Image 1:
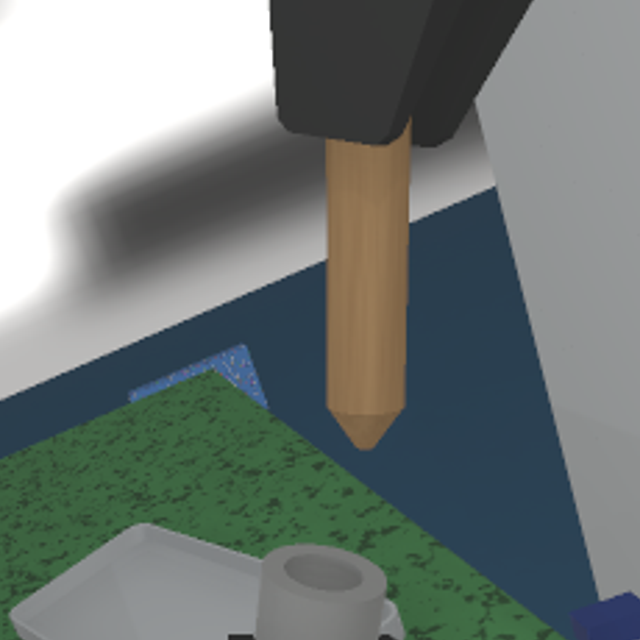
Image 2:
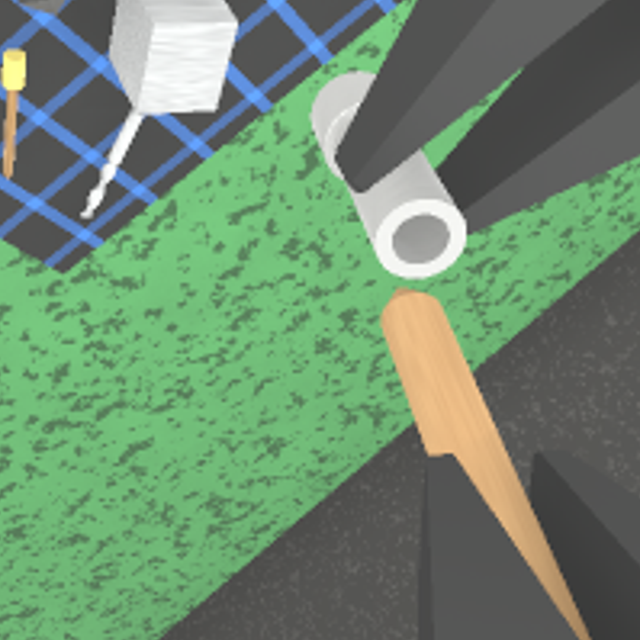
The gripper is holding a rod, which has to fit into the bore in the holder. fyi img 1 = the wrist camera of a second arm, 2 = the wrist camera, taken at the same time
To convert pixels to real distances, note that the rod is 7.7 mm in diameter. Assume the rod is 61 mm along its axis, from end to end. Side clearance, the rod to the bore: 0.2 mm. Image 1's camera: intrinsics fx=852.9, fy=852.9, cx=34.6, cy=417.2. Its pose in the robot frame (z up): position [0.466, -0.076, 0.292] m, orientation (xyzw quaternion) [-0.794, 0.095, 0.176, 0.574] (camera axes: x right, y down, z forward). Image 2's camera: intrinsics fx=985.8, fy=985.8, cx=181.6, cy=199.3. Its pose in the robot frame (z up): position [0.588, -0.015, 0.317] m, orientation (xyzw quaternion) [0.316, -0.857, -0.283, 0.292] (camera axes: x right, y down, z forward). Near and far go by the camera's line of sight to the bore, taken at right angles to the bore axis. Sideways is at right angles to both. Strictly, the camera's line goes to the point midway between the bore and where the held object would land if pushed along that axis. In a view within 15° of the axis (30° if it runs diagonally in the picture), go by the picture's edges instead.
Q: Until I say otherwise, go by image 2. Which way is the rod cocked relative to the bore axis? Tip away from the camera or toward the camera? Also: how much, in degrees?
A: Toward, 6 degrees
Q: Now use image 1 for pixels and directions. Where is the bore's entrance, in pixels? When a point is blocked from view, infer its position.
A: (323, 571)
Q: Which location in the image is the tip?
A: (364, 446)
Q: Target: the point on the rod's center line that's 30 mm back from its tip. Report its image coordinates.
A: (367, 153)
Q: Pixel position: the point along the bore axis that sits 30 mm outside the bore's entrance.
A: (357, 293)
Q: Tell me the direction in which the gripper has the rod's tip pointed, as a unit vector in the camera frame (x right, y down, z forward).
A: [0.09, 0.96, 0.26]
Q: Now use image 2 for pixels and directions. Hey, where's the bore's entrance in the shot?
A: (420, 239)
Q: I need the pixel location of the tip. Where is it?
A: (401, 292)
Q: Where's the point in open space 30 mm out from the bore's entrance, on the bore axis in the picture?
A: (492, 375)
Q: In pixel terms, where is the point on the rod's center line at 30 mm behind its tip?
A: (477, 482)
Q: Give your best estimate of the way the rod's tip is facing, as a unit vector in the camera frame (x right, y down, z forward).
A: [-0.08, -0.56, 0.82]
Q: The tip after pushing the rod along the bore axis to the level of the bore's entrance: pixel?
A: (378, 241)
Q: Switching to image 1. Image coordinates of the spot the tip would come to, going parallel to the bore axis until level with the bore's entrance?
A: (350, 554)
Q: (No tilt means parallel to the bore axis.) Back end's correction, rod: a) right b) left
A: a
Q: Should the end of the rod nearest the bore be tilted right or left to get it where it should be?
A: left
